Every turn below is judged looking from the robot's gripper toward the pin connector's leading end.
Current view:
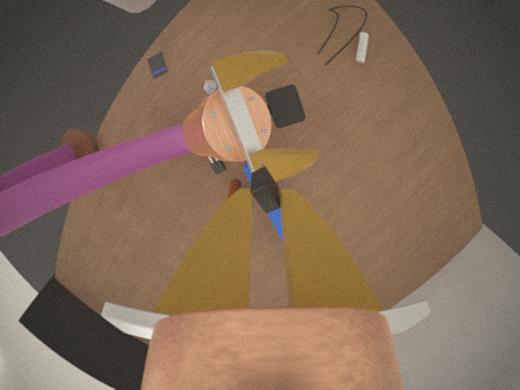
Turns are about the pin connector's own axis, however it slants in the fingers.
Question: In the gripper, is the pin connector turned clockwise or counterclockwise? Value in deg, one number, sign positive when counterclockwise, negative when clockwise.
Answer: 31
